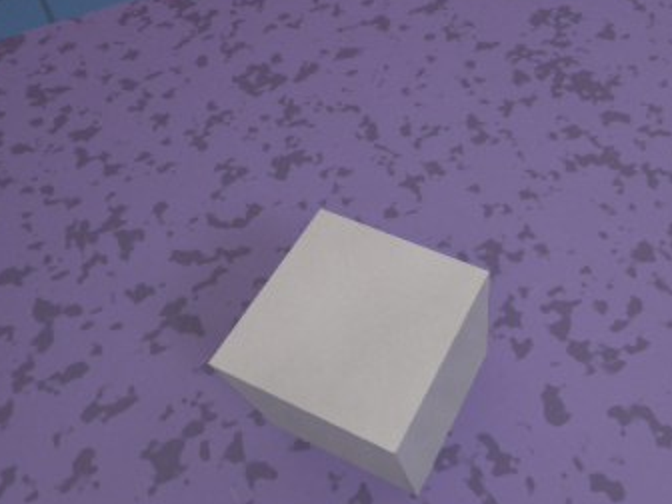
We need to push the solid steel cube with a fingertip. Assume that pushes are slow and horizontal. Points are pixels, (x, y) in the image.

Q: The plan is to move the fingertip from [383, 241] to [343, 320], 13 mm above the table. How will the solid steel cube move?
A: It slides, and turns counterclockwise by about 25° (seen from above).
